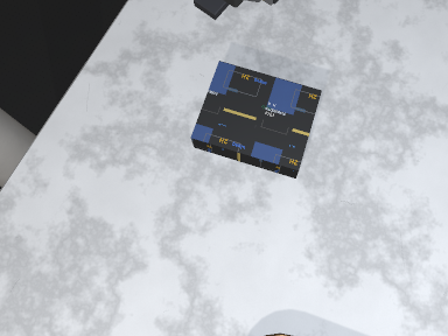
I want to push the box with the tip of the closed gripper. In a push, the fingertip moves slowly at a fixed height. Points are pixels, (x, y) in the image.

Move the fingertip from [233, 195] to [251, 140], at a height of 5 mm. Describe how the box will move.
It slides along with almost no turn.

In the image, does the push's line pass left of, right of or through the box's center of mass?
Through it

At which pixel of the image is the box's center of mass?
[257, 119]

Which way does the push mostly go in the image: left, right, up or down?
up
